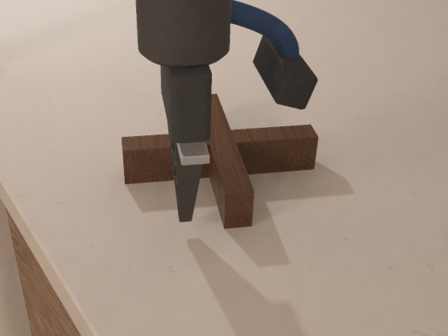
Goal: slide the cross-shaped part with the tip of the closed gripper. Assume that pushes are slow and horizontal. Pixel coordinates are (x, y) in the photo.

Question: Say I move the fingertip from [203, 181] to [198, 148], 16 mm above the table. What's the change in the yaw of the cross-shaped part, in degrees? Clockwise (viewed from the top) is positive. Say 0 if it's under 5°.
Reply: 16
